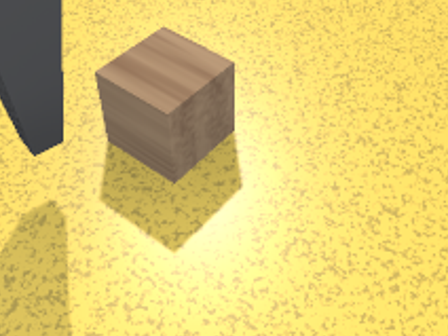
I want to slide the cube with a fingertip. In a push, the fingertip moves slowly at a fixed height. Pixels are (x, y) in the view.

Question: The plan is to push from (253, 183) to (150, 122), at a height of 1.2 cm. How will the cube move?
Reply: It slides, and turns clockwise by about 30° (seen from above).

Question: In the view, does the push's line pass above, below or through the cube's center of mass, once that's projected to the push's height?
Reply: Below it

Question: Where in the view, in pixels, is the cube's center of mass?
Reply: (168, 102)
